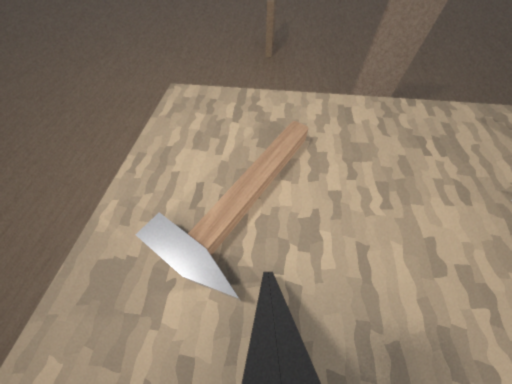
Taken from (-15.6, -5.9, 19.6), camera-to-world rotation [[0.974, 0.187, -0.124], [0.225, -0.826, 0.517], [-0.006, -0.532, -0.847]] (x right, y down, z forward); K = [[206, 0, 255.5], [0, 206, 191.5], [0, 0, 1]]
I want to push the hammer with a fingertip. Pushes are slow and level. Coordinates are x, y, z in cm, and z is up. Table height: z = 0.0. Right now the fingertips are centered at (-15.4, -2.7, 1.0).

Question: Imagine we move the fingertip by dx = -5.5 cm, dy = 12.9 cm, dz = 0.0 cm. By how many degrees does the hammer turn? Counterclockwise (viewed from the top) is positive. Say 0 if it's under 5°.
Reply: 22

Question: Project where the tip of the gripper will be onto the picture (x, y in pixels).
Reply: (243, 155)

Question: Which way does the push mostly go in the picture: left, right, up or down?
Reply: up

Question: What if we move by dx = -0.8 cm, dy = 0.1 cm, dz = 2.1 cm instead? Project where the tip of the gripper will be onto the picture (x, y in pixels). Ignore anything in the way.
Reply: (259, 269)
